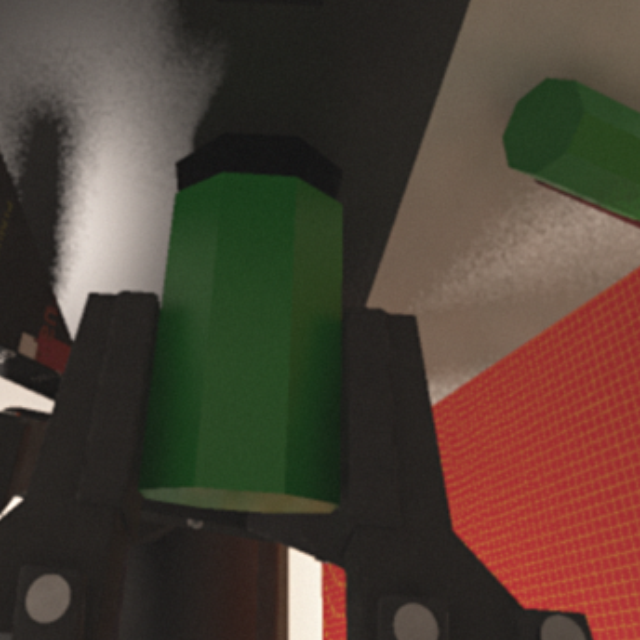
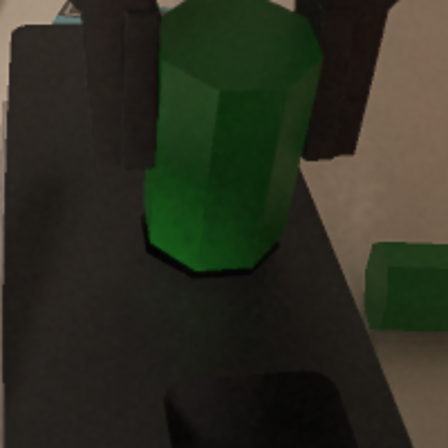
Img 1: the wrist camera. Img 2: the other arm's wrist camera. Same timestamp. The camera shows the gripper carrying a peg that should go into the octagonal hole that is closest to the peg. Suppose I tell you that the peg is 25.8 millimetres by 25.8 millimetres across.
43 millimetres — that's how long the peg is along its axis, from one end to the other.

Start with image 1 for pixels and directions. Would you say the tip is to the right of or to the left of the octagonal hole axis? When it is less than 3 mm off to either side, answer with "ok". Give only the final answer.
ok
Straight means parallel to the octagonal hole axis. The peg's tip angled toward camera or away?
toward
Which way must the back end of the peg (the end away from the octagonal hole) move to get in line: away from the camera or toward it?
Toward it
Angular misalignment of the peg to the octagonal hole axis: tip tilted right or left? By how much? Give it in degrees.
Right, 1°
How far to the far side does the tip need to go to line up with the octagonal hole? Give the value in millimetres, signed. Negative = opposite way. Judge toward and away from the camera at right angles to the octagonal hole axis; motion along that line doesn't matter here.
-1
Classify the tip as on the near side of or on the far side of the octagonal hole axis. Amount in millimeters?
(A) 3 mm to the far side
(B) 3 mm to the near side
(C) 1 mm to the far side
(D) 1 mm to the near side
C
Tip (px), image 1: (257, 214)
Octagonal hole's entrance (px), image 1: (257, 187)
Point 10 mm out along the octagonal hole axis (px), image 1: (255, 239)
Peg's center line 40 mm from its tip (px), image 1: (239, 478)
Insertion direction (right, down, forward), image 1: [0.05, -0.81, 0.58]
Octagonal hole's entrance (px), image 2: (209, 231)
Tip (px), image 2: (213, 217)
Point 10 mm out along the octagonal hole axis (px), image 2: (214, 191)
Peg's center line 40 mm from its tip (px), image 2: (236, 52)
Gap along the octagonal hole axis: 5 mm
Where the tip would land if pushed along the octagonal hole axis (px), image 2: (211, 234)
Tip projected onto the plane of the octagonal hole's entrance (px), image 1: (258, 191)
